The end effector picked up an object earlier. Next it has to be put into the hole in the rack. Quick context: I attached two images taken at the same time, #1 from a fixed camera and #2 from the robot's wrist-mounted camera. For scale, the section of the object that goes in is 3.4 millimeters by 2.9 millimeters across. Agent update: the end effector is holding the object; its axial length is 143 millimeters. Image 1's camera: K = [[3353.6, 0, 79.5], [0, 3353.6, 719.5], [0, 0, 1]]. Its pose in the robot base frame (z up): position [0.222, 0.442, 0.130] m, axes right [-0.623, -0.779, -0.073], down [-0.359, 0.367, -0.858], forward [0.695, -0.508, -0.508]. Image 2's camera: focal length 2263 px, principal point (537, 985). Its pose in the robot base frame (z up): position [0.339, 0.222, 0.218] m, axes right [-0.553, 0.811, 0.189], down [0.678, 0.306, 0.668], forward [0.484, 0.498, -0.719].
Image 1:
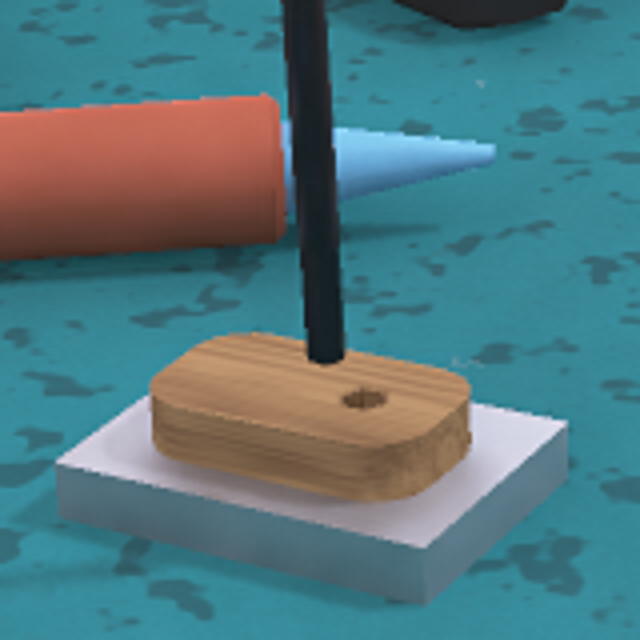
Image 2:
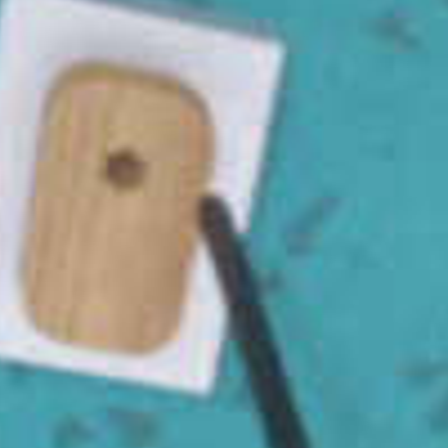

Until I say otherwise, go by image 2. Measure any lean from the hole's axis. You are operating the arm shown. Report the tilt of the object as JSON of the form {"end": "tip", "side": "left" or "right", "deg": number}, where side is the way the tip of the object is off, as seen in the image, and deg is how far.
{"end": "tip", "side": "left", "deg": 3}
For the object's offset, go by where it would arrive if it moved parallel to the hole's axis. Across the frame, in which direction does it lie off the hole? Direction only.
right
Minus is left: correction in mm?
-7.3 mm
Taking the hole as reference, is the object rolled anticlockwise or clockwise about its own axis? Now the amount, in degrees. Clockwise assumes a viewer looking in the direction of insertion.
Can't tell exactly from this view: probably between 18° clockwise and 11° anticlockwise. I'd look again from closer, or from another side.
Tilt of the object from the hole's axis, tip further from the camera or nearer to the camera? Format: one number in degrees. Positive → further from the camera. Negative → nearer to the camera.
-1
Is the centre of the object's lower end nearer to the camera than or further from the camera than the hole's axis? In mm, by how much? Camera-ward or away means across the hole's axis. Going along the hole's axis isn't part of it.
further, 1.6 mm
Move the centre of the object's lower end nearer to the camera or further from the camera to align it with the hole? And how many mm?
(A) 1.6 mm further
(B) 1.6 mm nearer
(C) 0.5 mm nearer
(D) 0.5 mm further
B
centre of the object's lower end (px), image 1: (326, 357)
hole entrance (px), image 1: (364, 397)
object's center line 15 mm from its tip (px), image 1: (315, 185)
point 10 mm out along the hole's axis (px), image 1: (360, 286)
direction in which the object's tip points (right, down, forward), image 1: [0.10, 0.83, 0.54]
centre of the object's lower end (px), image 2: (212, 208)
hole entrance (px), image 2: (124, 171)
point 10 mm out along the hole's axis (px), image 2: (131, 217)
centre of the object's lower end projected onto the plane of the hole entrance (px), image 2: (206, 176)
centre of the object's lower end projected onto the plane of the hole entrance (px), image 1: (329, 435)
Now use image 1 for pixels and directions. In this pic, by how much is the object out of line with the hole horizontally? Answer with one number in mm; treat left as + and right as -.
+2.9 mm
